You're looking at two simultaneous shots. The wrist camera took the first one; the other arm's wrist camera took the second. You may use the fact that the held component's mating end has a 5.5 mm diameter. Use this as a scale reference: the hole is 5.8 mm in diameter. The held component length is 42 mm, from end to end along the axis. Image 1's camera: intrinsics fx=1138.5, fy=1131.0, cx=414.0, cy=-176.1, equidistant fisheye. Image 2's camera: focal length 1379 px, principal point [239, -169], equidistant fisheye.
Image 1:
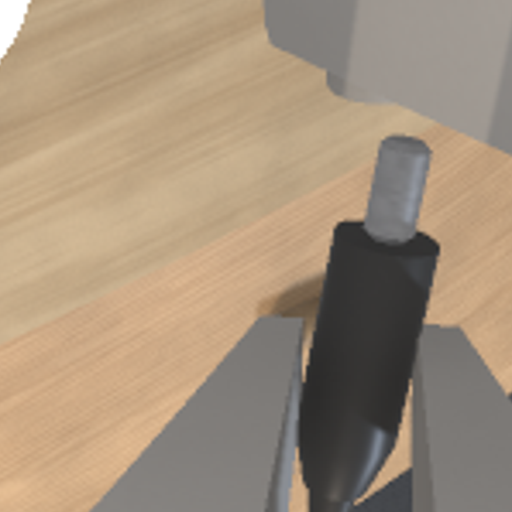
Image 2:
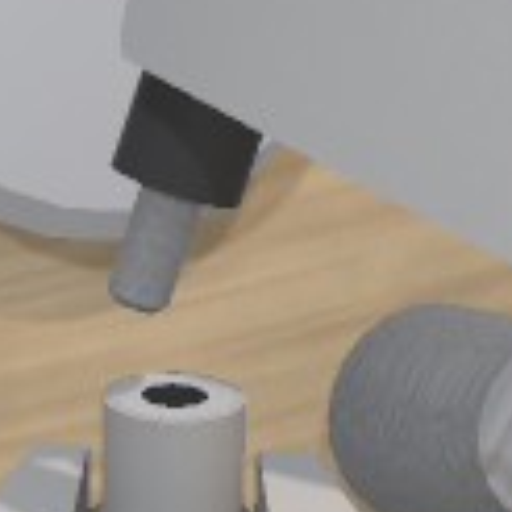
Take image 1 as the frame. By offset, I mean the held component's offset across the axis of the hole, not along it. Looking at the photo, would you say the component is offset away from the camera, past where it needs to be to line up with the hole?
Yes
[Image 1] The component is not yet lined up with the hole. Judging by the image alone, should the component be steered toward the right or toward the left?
Toward the left
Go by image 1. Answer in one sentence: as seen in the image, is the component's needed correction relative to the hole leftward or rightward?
Its needed correction is leftward.
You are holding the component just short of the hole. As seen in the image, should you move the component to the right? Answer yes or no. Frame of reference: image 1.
No
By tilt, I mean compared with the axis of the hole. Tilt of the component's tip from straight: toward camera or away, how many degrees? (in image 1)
Away, 11°
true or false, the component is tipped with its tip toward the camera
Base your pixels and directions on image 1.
false
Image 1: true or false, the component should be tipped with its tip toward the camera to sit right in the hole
true
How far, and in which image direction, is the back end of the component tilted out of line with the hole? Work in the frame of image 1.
13° to the left
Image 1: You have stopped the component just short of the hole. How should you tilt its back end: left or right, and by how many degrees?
Right, 13°
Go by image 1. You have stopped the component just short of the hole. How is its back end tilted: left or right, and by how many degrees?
Left, 13°
